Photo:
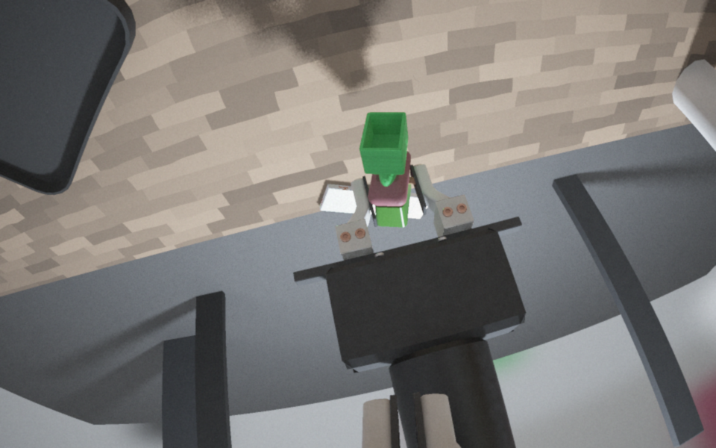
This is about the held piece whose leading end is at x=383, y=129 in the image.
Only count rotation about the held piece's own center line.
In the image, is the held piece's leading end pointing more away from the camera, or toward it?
toward
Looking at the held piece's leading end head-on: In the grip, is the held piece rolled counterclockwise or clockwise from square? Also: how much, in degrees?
clockwise, 19 deg
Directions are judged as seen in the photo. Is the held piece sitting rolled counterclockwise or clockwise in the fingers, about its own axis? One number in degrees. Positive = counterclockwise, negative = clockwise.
-19
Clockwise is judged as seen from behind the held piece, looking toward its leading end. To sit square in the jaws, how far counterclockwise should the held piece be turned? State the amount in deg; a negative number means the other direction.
-19
